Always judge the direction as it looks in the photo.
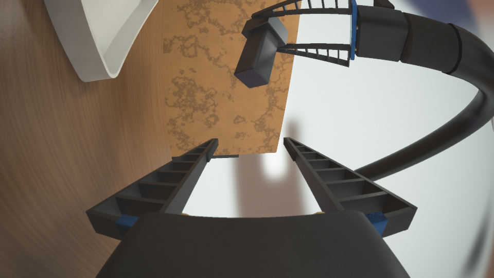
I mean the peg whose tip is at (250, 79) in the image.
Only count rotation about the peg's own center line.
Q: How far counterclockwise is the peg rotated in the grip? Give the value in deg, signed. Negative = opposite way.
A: 17
